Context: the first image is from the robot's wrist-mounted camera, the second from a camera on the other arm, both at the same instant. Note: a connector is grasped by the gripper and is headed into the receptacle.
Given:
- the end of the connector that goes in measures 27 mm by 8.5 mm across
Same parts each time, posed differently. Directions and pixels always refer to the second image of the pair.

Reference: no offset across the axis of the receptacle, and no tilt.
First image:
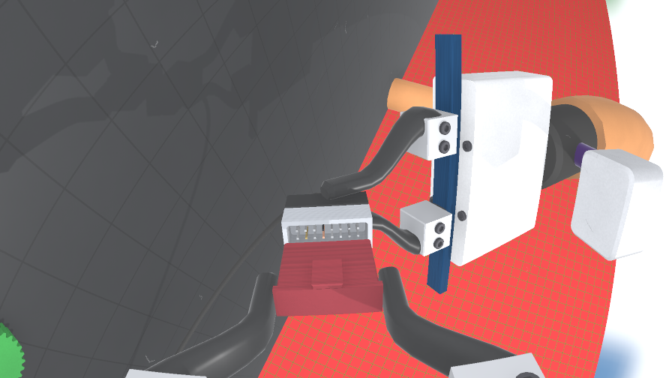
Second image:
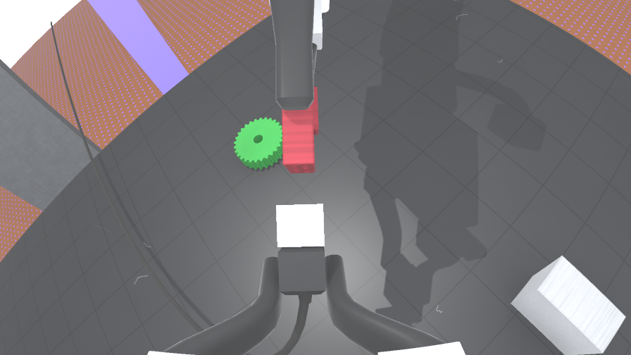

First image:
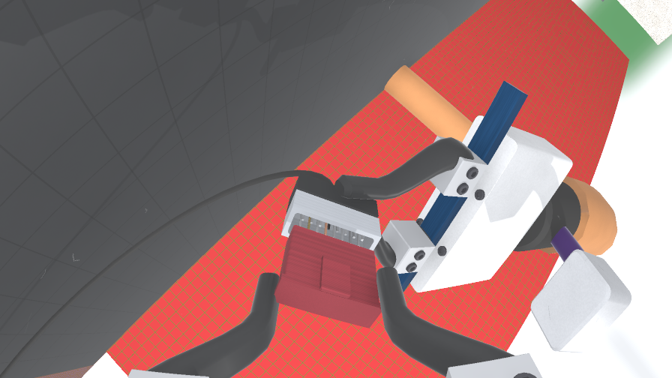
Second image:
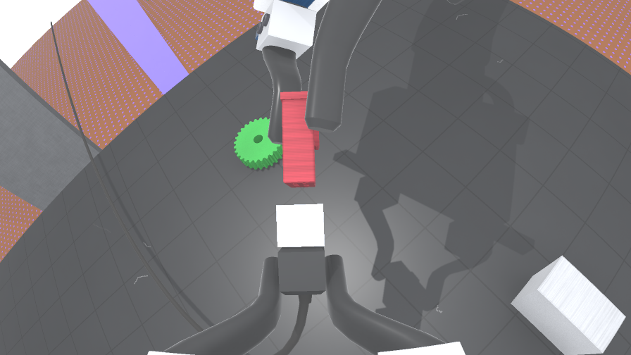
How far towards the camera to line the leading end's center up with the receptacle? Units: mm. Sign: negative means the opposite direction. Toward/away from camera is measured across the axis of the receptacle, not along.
0
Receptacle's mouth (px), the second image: (301, 204)
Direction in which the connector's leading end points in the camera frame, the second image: [0.03, 1.00, -0.07]
